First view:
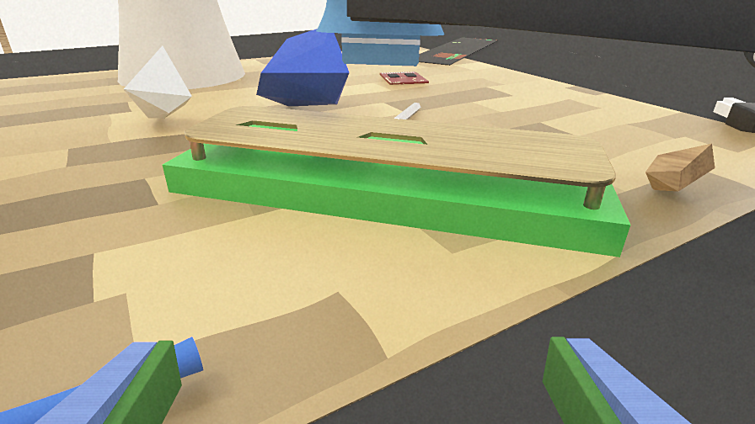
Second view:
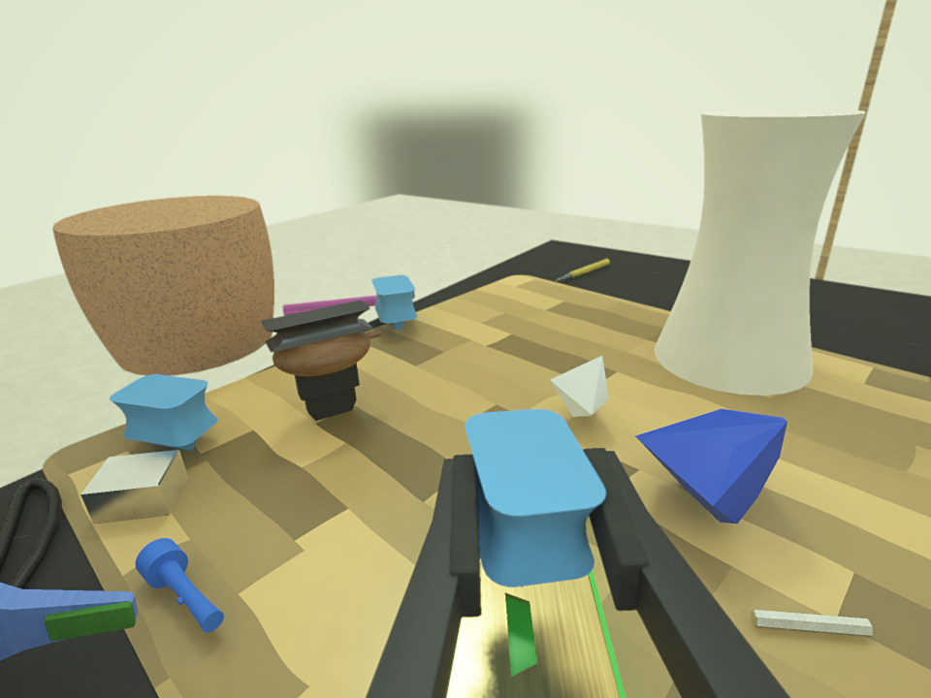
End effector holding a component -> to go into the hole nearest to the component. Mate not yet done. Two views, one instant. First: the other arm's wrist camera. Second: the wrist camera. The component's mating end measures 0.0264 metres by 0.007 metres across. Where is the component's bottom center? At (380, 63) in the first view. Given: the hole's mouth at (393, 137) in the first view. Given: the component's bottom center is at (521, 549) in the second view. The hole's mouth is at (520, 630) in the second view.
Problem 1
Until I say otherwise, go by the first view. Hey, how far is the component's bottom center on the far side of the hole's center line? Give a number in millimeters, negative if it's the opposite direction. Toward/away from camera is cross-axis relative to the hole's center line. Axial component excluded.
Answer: 2

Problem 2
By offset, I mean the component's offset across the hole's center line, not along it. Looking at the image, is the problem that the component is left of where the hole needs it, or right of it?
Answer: It's left of it.

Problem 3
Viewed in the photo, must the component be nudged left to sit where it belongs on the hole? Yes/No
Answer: No

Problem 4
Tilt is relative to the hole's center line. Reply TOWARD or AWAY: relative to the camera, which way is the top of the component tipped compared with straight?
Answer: AWAY

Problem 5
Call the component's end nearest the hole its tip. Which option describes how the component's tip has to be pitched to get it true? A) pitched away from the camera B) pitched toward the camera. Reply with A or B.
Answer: A

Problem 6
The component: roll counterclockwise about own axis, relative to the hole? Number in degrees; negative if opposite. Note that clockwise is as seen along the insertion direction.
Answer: 9.4

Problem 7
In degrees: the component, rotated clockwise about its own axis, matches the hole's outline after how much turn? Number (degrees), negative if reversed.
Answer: 9.4

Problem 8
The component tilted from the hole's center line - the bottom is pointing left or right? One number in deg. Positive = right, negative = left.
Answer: -0.5

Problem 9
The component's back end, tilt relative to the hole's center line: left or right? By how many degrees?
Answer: right, 0.5 deg
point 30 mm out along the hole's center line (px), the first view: (396, 54)
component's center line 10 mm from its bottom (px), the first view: (381, 33)
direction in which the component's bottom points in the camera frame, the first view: [-0.02, 0.90, 0.44]
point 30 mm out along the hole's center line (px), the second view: (521, 555)
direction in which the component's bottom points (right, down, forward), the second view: [-0.02, 0.90, 0.43]
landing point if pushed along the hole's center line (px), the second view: (520, 614)
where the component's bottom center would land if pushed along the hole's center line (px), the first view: (379, 135)

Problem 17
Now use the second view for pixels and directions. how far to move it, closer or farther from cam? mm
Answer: closer, 6 mm

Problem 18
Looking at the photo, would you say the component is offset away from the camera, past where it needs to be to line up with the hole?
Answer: Yes

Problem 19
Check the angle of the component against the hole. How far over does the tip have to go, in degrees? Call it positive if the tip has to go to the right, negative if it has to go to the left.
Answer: +3.0°

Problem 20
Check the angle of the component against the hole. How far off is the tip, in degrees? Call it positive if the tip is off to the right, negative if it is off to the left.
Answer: -3.0°
